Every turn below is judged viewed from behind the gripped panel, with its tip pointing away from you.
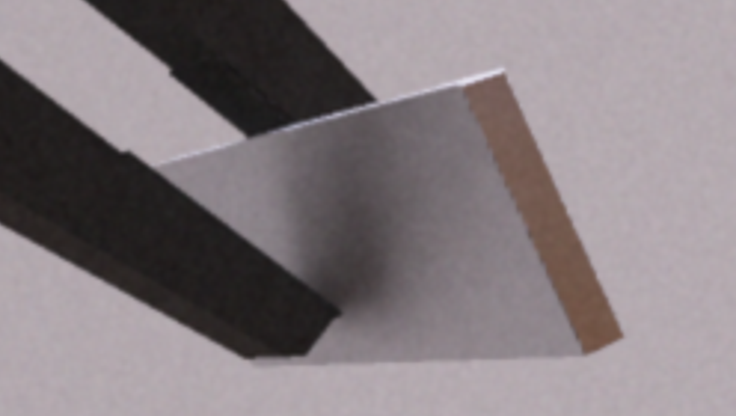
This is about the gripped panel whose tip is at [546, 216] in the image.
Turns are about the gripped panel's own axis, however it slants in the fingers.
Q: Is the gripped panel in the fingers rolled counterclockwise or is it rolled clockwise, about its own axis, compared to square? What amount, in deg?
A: counterclockwise, 27 degrees

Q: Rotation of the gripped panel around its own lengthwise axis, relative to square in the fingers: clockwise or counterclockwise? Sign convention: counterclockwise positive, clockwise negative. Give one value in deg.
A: +27
